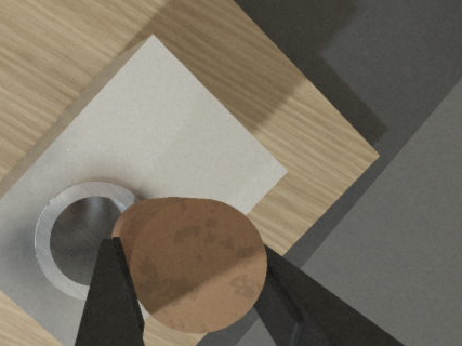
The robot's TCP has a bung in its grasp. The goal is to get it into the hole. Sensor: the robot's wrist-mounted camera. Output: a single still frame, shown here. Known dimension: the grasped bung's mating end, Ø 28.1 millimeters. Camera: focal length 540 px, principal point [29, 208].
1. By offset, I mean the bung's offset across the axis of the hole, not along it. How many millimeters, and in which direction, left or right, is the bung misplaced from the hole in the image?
15 mm, right

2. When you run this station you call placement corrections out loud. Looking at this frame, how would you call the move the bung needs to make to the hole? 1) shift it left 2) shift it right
1

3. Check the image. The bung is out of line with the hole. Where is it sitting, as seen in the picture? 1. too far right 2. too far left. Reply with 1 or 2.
1

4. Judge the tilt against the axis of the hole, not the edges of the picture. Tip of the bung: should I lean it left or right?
Left.

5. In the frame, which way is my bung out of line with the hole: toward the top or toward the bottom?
top

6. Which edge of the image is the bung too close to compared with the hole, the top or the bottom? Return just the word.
top

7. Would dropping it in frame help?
Yes

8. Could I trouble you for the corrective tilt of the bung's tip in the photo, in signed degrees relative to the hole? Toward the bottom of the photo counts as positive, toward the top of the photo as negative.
-3°

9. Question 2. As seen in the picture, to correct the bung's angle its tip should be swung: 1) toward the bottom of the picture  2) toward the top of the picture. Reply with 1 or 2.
2

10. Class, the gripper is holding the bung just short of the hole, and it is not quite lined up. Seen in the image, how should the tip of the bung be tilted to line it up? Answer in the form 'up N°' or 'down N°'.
up 3°
